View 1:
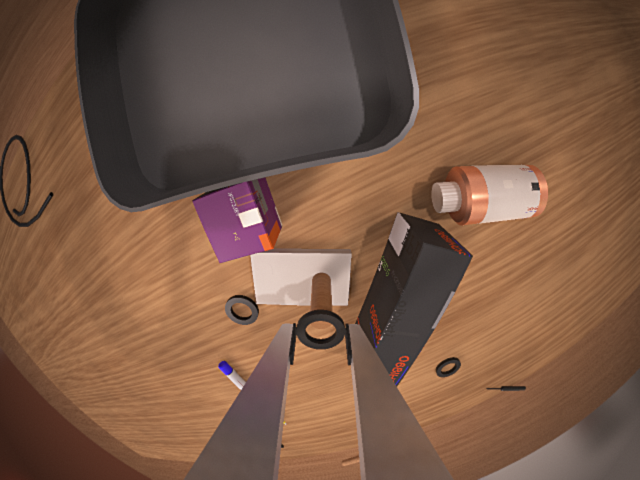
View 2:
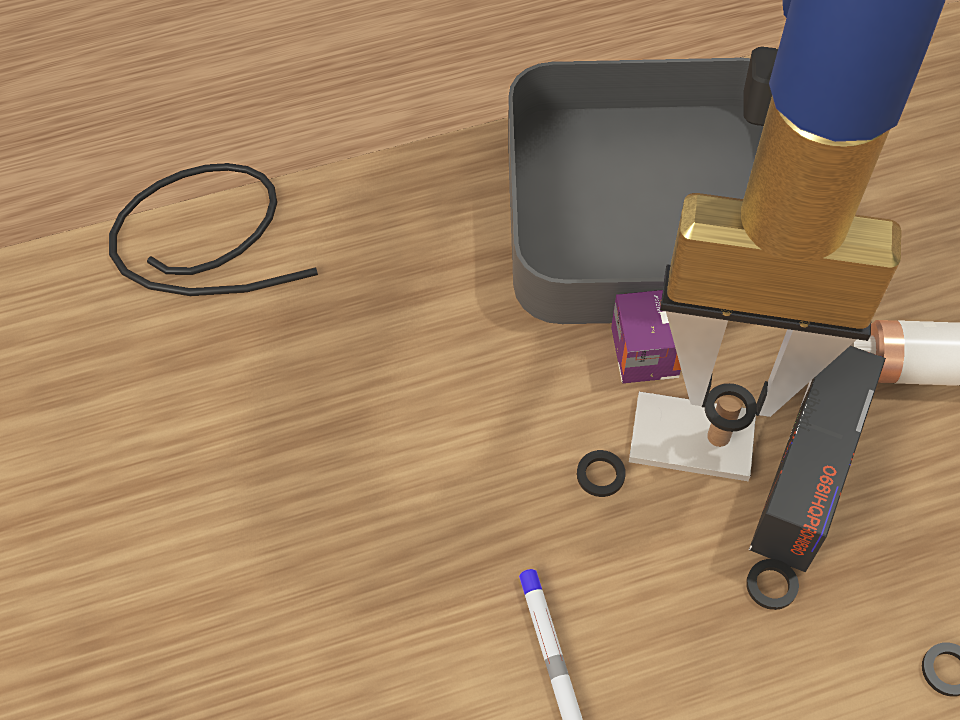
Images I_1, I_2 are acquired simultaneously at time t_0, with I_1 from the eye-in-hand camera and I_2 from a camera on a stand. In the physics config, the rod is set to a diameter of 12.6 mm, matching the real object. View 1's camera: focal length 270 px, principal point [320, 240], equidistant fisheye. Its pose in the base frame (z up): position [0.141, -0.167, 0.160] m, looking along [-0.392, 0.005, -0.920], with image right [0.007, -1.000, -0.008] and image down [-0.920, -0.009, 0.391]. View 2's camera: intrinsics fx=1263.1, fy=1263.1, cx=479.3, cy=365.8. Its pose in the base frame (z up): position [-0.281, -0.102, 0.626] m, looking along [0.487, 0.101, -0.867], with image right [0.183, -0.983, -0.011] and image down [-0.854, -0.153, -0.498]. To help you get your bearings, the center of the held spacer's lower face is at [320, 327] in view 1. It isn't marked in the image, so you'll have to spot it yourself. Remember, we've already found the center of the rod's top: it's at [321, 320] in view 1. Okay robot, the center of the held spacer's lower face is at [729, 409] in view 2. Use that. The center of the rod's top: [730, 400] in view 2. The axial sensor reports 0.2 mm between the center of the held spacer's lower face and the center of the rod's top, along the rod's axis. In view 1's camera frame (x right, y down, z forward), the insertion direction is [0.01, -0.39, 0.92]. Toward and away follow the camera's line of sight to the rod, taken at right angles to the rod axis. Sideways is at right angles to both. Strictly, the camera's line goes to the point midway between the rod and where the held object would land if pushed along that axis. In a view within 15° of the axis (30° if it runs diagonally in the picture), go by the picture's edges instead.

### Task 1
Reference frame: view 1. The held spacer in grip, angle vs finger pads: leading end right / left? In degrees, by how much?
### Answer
Can't tell exactly from this view: somewhere between 8° left and 23° right. A closer look or another angle would help.
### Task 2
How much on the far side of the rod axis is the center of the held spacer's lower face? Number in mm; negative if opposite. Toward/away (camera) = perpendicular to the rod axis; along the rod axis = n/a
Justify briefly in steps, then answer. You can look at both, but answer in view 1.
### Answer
View 1: leading end at [320, 327], rod at [321, 320]
View 2: leading end at [729, 409], rod at [730, 400]
Let g be the gap along the axis, d the offset away from view 1's camera, and s the offset to the right in view 1
s ≈ -0.2 mm
In view 1 it looks 4.1 mm out along the axis: 0.64 g + 0.76 d = 4.1
In view 2 it looks -4.4 mm out along the axis: 0.5 g - 0.85 d + 0.17 s = -4.4
Solving: g = 0.2 mm, d = 5.2 mm
So: 5.2
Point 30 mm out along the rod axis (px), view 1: [321, 362]
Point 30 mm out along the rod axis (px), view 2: [740, 372]
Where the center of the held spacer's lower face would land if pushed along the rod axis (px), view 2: [729, 409]
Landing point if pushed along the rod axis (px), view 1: [320, 327]
